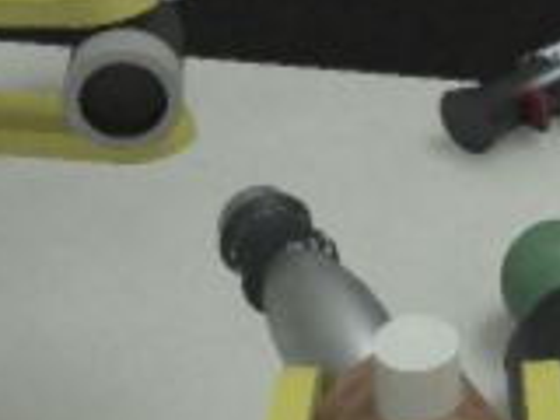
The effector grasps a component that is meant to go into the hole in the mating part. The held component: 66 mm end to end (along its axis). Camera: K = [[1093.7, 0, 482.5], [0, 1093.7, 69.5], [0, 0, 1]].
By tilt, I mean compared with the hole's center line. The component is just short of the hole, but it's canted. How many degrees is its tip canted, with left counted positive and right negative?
+15°
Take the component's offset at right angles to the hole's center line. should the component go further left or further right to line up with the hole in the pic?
further left
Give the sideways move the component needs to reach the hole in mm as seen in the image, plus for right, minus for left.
-18 mm
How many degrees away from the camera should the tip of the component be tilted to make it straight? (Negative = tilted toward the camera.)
-2°
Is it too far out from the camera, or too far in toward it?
Too far out from the camera, 19 mm.
